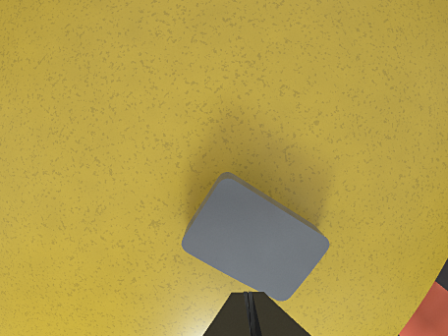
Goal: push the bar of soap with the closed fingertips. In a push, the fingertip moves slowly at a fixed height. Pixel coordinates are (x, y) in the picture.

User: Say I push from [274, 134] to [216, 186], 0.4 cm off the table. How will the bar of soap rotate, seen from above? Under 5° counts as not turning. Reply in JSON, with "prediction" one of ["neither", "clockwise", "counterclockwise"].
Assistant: {"prediction": "counterclockwise"}
